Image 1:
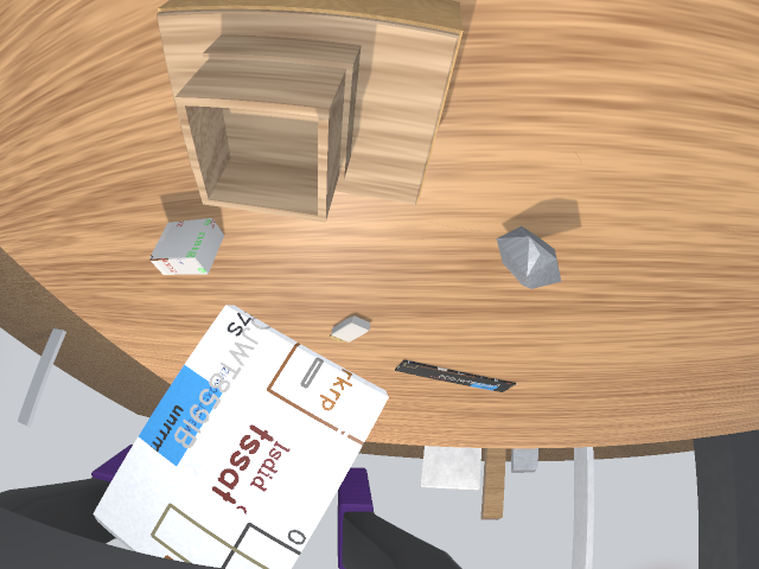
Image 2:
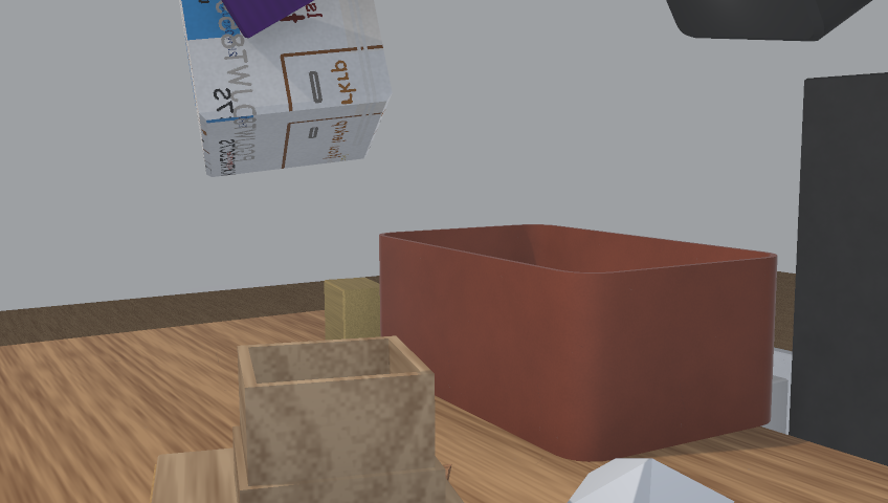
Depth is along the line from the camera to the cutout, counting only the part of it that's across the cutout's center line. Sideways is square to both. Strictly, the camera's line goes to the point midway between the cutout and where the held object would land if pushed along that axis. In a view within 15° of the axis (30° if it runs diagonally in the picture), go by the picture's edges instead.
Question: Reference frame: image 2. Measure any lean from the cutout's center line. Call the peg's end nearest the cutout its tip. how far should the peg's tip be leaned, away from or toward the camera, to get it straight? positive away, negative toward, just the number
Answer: +19°

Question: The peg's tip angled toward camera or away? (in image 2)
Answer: toward

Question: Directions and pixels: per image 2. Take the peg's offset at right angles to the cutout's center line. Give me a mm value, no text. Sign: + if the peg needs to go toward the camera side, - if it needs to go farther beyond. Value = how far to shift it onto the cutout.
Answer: -30.7

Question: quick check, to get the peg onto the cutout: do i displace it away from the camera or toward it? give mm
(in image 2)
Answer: away from the camera, 30.7 mm

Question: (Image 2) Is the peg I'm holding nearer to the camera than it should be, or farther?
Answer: It's nearer than it should be.

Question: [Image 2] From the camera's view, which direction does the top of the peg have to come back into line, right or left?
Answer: Right

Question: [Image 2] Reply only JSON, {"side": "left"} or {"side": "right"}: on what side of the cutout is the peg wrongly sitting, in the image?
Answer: {"side": "left"}
